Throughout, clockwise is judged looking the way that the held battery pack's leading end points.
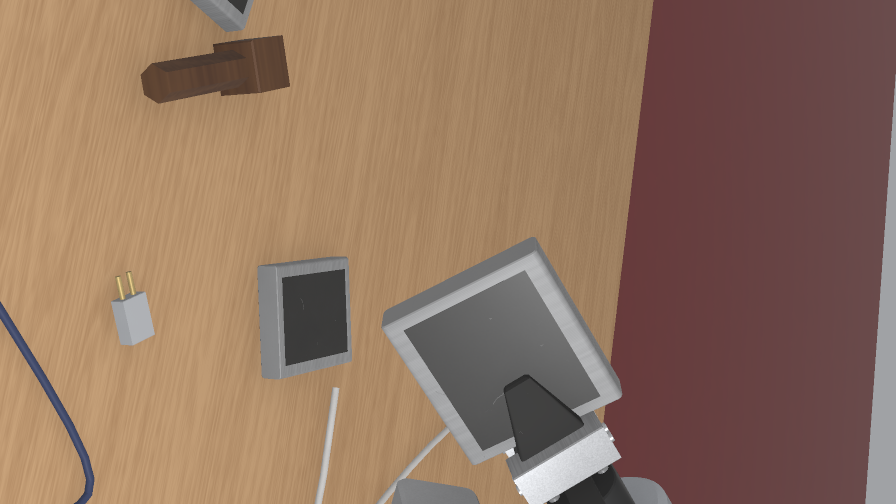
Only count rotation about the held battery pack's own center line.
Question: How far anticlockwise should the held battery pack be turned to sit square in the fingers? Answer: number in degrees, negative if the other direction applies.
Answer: -11

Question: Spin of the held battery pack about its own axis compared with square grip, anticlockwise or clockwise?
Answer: Anticlockwise
